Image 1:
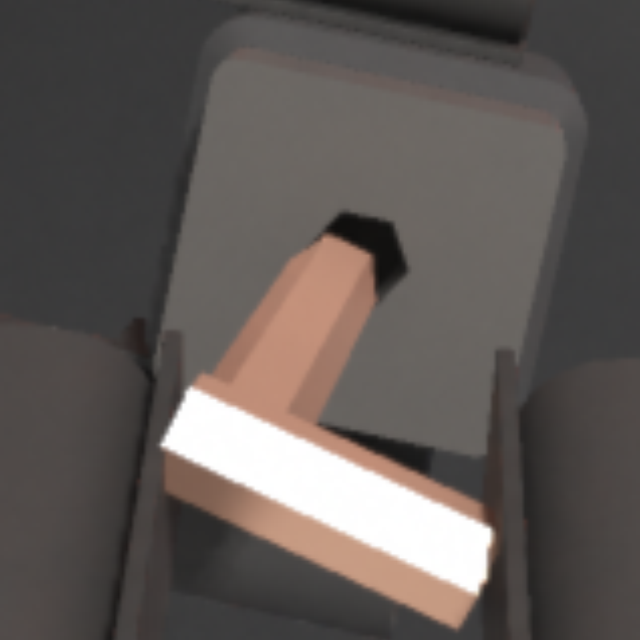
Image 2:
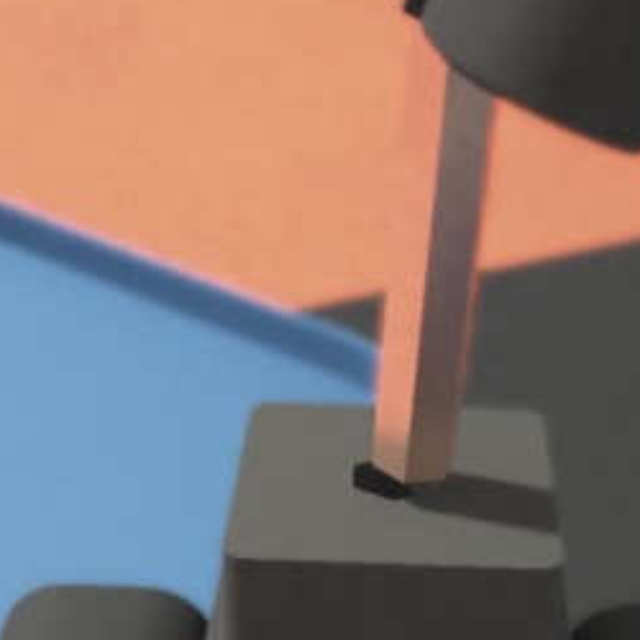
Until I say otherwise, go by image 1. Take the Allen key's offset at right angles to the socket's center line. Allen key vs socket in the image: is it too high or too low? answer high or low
low

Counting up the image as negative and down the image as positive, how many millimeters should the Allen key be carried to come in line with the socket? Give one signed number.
-0.8 mm

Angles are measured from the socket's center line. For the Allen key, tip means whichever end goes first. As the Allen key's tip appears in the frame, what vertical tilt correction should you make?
Tip tilted down

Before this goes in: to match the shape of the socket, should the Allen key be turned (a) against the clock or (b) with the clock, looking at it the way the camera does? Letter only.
a

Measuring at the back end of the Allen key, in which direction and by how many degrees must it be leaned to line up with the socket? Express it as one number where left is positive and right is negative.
-4°

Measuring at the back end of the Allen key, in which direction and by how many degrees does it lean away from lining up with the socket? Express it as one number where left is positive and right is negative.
+4°

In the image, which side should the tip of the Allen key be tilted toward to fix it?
Left

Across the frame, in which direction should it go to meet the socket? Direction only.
right

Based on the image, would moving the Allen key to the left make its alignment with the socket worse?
Yes

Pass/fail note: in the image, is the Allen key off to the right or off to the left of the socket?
Off to the left
